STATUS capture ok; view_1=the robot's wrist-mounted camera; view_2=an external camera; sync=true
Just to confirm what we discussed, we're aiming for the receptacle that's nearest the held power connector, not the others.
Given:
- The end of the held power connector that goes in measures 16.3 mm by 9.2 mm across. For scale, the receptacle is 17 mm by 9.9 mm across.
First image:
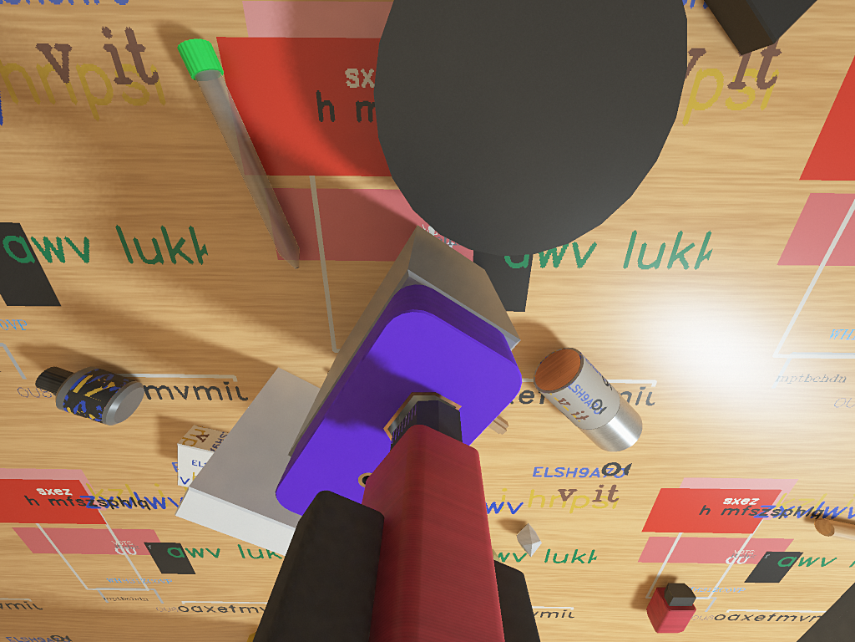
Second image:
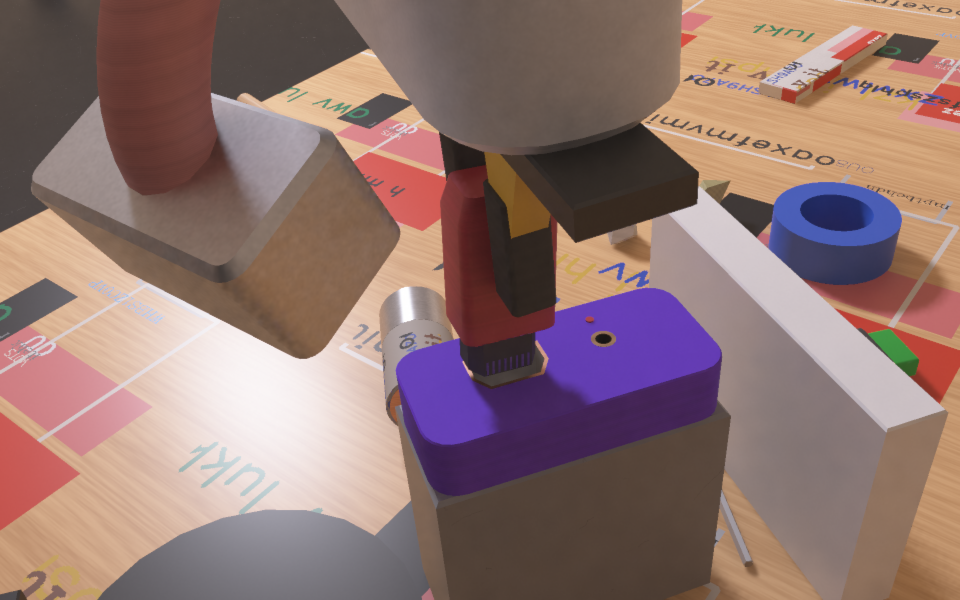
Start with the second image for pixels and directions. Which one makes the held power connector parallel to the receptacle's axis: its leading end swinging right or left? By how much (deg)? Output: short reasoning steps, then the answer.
Leading end at (500, 359)
10 mm back along its center line: (500, 324)
If it were straight, that would be at (498, 325)
The difference has a component of 2.2 px right
At about 4.51 px/mm, that's 2.2 / 4.51 = 0.5 mm
Its tail end leans asin(0.5 / 10) = 3° that way, so its leading end points left
=> Right, 3°
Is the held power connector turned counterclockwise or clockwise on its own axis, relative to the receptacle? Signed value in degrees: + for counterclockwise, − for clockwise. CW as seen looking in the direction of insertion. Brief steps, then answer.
Across its leading end, its midline runs from (467, 368) to (533, 351)
Matched to the receptacle, that would run from (466, 367) to (533, 351)
So it's rolled about 1° counterclockwise
=> +1
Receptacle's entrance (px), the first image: (418, 421)
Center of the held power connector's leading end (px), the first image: (422, 424)
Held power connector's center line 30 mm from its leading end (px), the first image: (415, 577)
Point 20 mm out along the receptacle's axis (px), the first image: (414, 499)
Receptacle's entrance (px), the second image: (508, 366)
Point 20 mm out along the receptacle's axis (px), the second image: (503, 296)
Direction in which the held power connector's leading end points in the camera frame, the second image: [0.02, 0.82, 0.57]
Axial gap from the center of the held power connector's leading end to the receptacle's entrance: 2.4 mm
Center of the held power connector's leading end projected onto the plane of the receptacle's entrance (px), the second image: (501, 367)
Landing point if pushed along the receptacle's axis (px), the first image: (422, 417)
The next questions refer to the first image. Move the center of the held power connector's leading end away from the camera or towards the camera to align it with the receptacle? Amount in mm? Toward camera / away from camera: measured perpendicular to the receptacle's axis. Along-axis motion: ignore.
Away, 1.5 mm
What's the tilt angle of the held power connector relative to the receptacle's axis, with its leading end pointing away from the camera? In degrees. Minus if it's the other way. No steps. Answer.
-4
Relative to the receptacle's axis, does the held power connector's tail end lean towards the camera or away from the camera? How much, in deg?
Away, 4°
